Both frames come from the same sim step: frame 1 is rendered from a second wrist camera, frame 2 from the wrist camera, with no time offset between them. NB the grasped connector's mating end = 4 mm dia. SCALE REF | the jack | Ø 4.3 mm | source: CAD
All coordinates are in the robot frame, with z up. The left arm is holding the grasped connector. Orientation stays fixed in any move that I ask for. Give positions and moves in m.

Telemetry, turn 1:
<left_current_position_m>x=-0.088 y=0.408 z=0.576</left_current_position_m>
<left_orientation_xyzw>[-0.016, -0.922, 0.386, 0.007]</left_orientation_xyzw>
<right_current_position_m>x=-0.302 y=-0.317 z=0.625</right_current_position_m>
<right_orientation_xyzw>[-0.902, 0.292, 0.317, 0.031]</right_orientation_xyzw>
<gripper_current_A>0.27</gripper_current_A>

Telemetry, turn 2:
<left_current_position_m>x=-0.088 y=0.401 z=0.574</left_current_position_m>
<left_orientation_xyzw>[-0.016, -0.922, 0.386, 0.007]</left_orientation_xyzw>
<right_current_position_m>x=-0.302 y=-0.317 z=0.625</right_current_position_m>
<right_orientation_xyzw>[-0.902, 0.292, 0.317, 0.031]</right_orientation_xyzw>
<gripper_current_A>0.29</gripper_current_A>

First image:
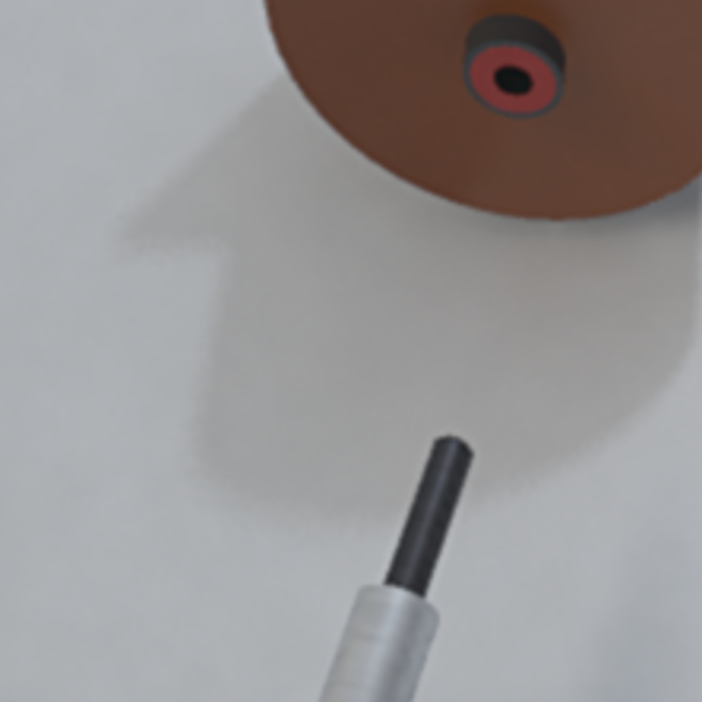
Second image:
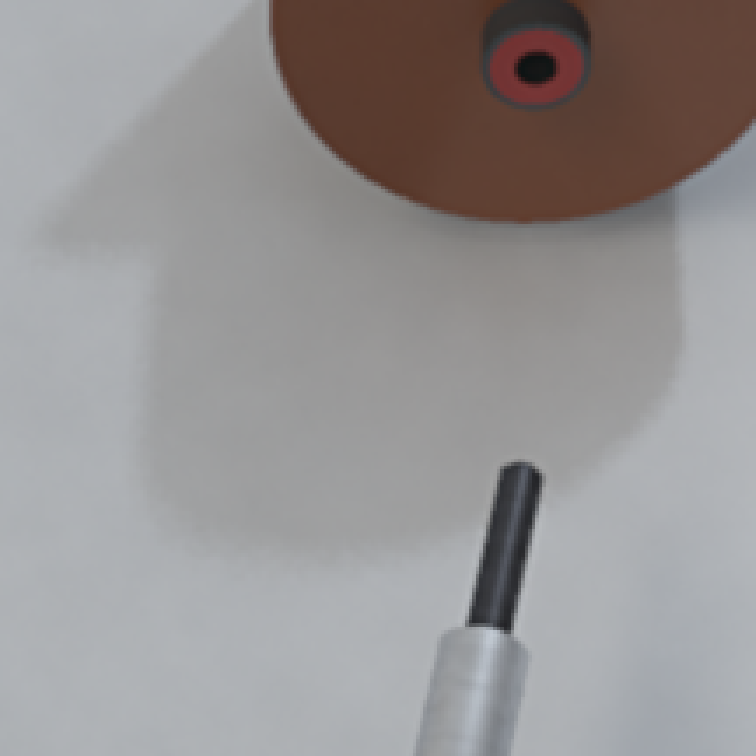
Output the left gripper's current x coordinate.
-0.088 m
